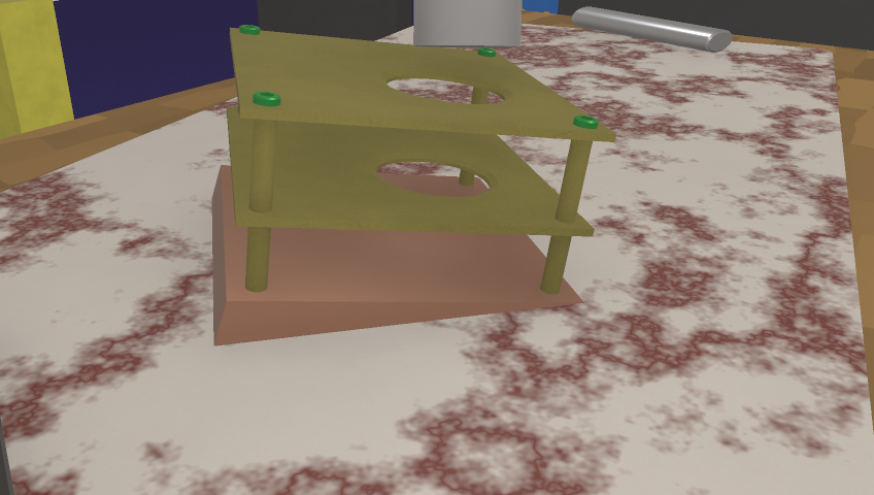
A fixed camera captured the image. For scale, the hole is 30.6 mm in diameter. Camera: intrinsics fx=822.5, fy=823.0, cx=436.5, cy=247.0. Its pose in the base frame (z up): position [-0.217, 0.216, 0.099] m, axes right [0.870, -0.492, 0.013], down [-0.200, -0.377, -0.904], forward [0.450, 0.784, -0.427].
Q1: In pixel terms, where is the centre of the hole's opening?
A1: (446, 85)
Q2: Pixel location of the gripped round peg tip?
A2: (466, 46)
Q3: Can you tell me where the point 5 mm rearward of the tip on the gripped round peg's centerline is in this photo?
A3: (467, 27)
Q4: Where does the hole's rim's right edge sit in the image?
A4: (505, 94)
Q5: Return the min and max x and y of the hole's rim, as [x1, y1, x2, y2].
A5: [387, 71, 505, 101]
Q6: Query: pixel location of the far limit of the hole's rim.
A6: (448, 73)
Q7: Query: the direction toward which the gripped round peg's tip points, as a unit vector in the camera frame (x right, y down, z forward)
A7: [-0.01, 0.98, 0.22]
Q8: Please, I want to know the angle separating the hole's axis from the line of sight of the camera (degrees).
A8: 77.9°
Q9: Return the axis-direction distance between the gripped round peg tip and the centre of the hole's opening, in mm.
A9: 7.5 mm
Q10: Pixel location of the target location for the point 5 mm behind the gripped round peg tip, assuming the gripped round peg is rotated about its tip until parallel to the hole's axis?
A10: (469, 27)
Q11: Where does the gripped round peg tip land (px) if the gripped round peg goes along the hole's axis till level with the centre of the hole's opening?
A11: (462, 73)
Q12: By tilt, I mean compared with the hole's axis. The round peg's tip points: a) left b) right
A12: b
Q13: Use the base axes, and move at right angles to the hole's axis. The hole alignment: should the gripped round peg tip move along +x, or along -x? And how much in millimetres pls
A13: -x, 12.9 mm
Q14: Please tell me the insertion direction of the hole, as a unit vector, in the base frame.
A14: [-0.12, 0.03, -0.99]
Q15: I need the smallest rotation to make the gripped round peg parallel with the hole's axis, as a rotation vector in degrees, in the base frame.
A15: [13, 1, -2]
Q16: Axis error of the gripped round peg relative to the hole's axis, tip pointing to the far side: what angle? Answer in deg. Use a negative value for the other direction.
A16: -10.6
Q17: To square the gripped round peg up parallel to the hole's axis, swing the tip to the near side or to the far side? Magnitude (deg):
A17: far side, 10.6°
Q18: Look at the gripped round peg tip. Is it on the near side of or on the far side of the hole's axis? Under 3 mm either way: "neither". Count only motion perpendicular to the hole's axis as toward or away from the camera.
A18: far side
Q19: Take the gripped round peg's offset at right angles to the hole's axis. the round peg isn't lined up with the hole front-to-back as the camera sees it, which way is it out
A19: back, away from the camera
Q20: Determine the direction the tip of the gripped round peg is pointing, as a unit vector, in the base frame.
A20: [-0.11, -0.19, -0.98]
